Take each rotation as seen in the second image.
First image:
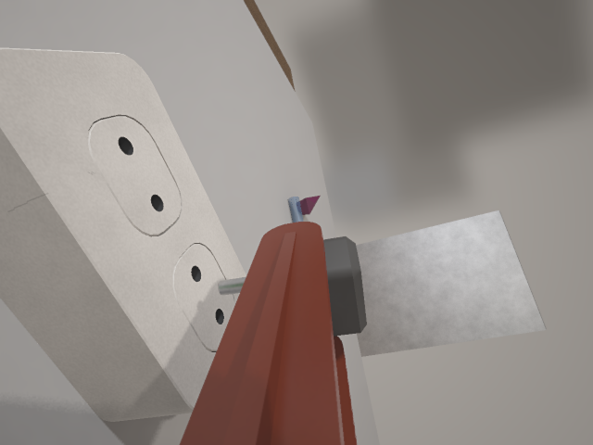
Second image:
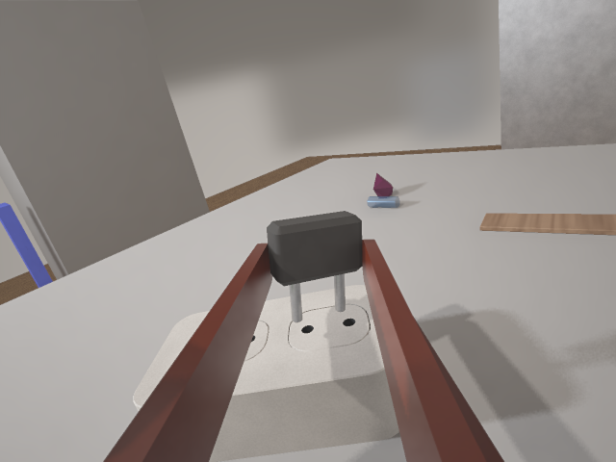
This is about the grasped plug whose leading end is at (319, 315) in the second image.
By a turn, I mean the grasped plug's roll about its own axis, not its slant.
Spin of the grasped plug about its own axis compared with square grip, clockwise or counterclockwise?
counterclockwise
